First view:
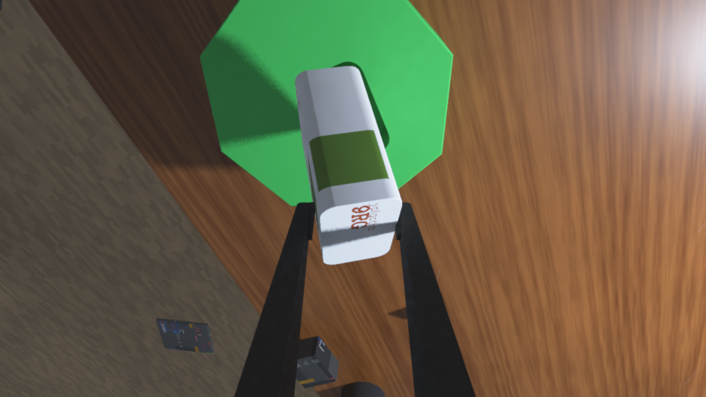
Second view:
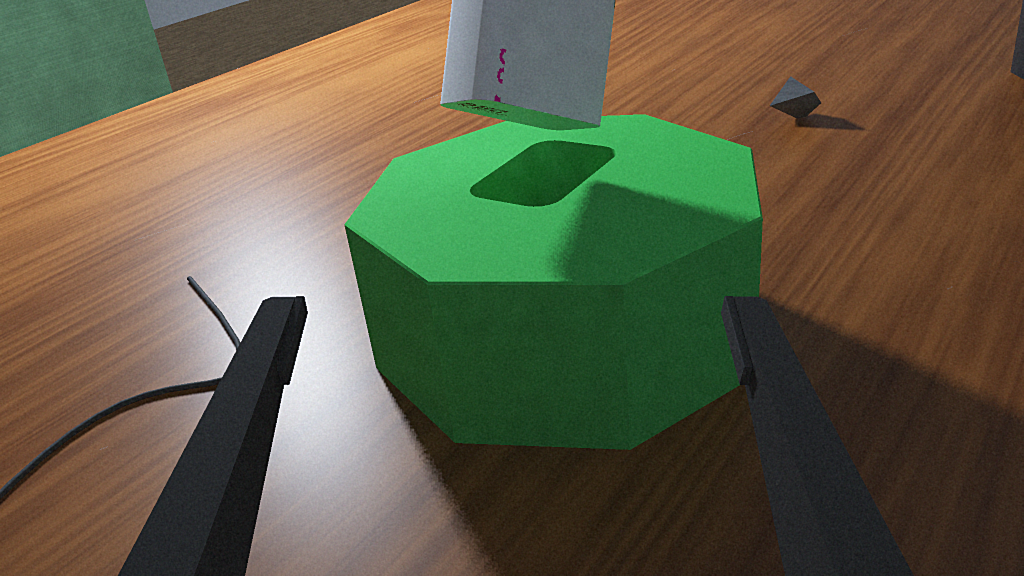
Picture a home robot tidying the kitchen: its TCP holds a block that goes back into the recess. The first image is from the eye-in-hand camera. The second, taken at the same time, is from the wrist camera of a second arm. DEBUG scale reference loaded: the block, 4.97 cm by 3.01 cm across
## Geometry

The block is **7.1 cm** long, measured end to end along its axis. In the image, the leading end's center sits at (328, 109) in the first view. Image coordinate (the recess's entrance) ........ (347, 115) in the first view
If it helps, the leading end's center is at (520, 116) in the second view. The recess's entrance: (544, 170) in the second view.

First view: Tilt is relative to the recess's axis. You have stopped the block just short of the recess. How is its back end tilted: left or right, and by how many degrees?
Right, 23°
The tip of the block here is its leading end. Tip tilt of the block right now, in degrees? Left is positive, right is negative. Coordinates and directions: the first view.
+23°
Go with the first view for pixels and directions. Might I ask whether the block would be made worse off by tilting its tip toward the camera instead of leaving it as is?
Yes
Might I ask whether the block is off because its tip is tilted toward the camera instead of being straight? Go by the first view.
Yes
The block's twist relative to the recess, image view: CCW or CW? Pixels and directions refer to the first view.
CW
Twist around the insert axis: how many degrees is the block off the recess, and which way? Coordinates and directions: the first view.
24°, clockwise
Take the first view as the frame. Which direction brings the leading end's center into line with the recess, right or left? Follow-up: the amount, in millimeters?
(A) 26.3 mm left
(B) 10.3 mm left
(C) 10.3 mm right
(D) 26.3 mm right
C
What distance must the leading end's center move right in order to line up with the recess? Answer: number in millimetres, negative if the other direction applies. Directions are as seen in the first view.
10.3
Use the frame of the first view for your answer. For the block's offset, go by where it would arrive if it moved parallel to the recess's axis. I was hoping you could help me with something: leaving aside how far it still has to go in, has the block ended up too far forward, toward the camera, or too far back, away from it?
forward
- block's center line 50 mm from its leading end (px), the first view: (348, 192)
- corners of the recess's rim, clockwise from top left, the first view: (296, 82), (356, 56), (393, 146), (339, 166)
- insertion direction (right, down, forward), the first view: [0.07, -0.53, 0.85]
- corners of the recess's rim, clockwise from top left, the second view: (459, 194), (541, 138), (624, 148), (548, 210)
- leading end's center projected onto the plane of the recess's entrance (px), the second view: (528, 186)
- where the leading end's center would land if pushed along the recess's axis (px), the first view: (334, 94)
